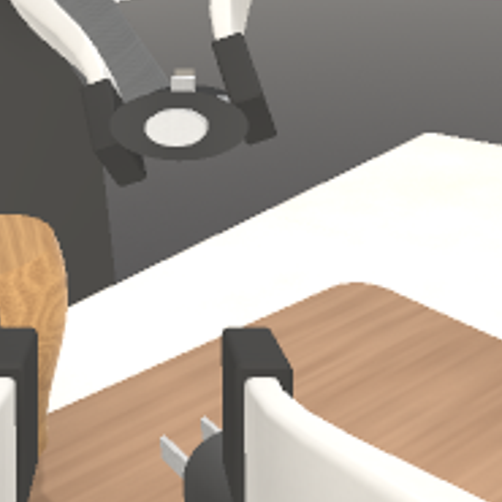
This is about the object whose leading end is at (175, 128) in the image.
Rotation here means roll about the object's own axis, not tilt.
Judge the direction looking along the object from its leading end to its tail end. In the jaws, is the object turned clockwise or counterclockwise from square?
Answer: Clockwise

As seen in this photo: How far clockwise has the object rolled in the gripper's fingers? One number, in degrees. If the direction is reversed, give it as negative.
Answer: +19

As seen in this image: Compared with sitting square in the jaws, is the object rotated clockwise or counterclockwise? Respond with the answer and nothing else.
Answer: Clockwise
